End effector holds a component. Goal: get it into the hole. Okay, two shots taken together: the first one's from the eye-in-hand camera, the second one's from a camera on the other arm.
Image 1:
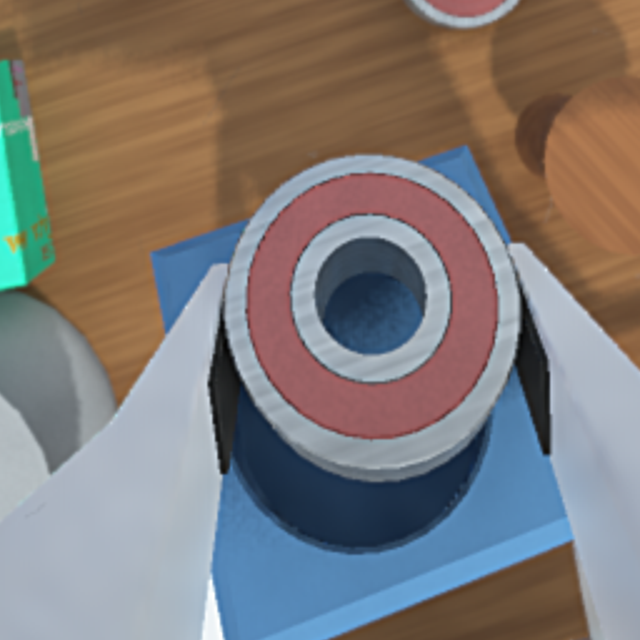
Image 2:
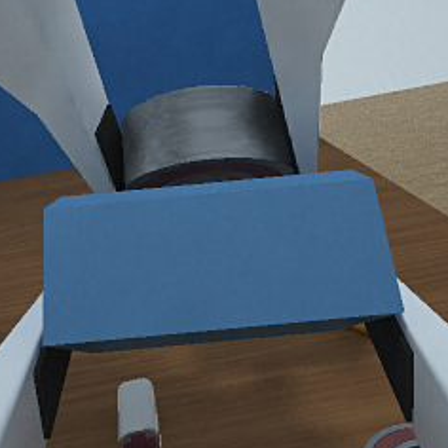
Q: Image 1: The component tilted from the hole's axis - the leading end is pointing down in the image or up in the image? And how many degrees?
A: Down, 1°
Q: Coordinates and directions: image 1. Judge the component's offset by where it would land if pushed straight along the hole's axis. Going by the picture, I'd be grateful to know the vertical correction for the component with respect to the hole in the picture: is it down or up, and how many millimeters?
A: Down, 6 mm
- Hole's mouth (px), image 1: (352, 382)
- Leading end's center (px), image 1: (372, 324)
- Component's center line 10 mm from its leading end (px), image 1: (371, 304)
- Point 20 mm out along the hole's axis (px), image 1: (346, 352)
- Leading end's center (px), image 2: (210, 185)
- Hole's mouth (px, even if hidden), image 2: (190, 214)
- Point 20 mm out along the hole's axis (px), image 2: (180, 118)
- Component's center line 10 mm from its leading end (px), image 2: (204, 139)
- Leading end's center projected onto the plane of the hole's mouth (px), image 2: (213, 217)
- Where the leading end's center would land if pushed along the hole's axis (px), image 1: (373, 334)
